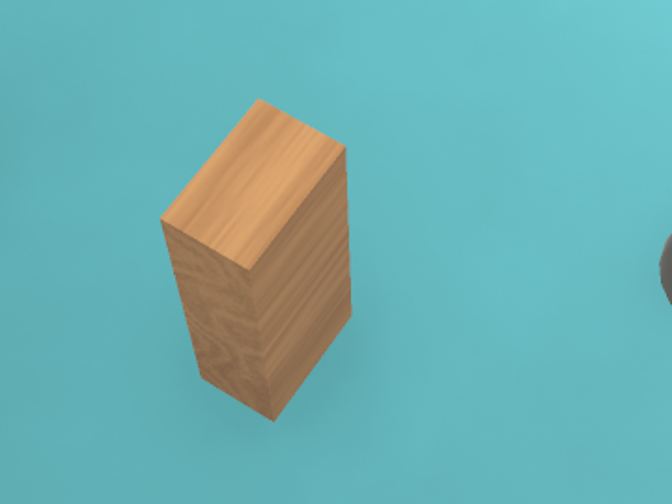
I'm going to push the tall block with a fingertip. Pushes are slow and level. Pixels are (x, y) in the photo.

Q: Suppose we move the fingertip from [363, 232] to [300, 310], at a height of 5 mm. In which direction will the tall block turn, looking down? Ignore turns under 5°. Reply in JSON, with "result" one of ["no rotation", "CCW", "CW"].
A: {"result": "no rotation"}
